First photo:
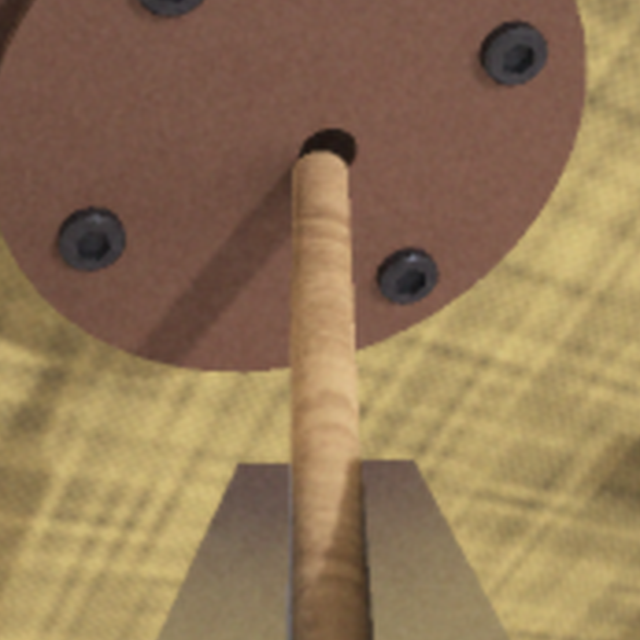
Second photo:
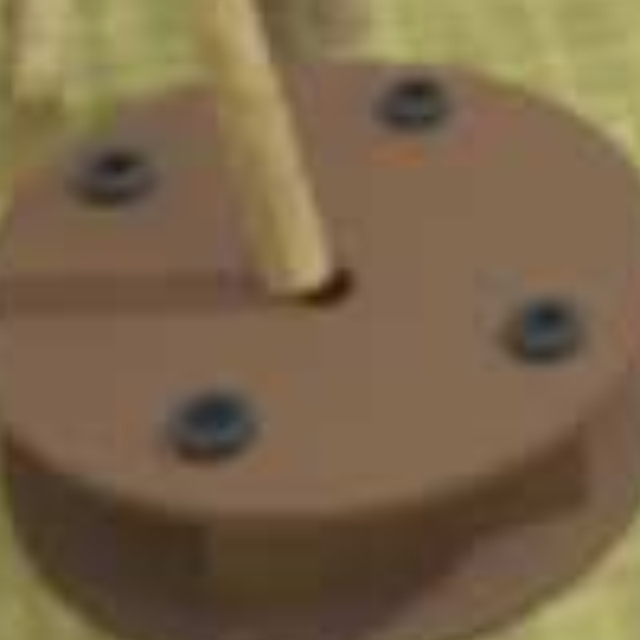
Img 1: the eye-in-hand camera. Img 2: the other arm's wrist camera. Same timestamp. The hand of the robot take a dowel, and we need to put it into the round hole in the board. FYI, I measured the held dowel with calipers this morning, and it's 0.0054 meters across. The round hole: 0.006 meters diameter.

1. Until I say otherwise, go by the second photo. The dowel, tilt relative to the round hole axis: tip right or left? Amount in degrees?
Right, 8 degrees
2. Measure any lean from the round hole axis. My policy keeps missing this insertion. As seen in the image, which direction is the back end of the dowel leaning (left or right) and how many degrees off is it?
Left, 8 degrees
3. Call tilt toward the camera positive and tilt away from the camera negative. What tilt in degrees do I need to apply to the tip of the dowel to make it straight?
-12°
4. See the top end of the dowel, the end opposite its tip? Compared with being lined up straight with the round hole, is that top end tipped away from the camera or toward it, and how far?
Away from the camera, 12 degrees.
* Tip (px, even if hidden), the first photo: [320, 171]
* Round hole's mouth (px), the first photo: [327, 153]
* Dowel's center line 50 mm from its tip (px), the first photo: [328, 565]
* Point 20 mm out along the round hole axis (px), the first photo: [389, 271]
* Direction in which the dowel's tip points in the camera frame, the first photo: [-0.07, -0.79, 0.61]
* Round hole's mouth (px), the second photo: [321, 285]
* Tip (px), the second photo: [300, 281]
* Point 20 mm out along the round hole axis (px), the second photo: [299, 98]
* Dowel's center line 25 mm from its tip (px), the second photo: [220, 18]
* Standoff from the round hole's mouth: 0.7 mm
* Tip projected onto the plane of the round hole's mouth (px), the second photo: [300, 287]
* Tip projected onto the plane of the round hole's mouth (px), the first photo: [318, 167]
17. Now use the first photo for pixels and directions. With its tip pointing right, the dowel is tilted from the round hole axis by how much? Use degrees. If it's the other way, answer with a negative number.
14
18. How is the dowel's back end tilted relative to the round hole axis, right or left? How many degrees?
Left, 14 degrees
